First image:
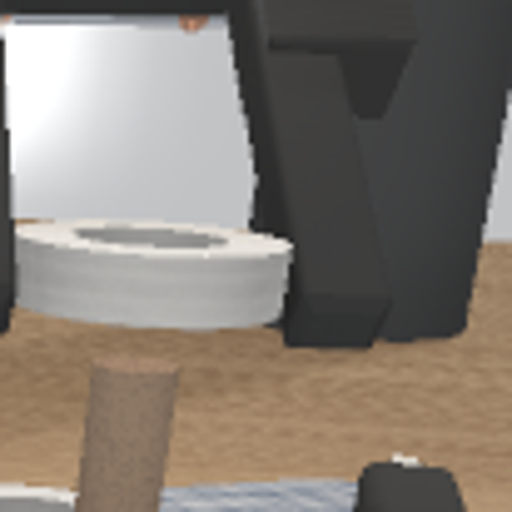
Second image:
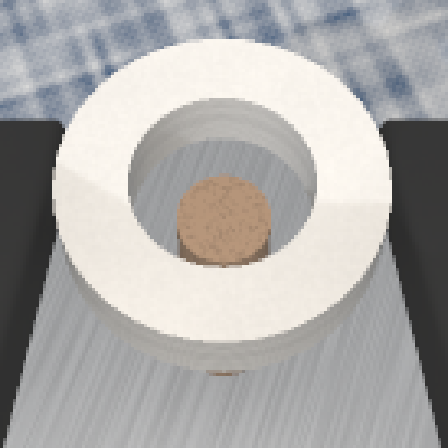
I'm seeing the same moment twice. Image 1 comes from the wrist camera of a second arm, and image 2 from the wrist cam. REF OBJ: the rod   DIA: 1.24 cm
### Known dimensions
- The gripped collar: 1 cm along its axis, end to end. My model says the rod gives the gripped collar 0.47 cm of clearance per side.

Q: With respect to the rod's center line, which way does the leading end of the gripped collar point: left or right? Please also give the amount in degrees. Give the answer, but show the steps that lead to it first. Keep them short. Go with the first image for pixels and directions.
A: Leading end at x=140, y=305
10 mm back along its center line: x=149, y=236
If it were straight, that would be at x=149, y=236
The difference has a component of 0.2 px right
At about 7.15 px/mm, that's 0.2 / 7.15 = 0.0 mm
Its tail end leans asin(0.0 / 10) = 0° that way
Answer: 0 degrees

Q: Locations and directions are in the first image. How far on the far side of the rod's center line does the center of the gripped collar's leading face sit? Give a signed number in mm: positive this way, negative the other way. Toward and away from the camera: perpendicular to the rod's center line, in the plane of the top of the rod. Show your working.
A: The first image: leading end at x=140, y=305, rod at x=136, y=364
The second image: leading end at x=222, y=216, rod at x=223, y=218
Let g be the gap along the axis, d the offset away from the first image's camera, and s the offset to the right in the first image
s ≈ -0.6 mm
In the first image it looks 8.7 mm out along the axis: 0.98 g + 0.19 d = 8.7
In the second image it looks 0.2 mm out along the axis: 0.43 g - 0.88 d + 0.18 s = 0.2
Solving: g = 8.2 mm, d = 3.6 mm
Answer: 3.6
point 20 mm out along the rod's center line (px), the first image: x=154, y=227
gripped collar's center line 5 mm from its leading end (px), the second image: x=222, y=198
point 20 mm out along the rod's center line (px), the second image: x=224, y=143
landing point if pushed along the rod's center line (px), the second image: x=222, y=244
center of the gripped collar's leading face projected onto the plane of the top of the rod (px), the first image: x=132, y=359

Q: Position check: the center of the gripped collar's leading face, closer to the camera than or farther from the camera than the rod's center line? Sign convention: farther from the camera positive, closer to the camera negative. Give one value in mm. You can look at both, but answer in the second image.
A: -3.7
